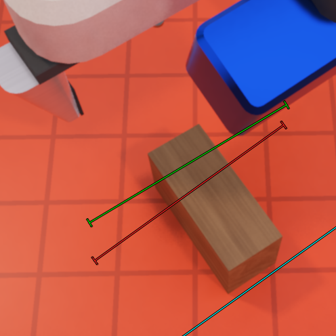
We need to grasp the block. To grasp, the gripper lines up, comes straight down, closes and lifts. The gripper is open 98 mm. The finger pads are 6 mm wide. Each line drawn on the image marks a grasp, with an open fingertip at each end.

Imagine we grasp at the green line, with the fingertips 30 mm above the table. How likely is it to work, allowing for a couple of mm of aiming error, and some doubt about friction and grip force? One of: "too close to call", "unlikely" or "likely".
likely
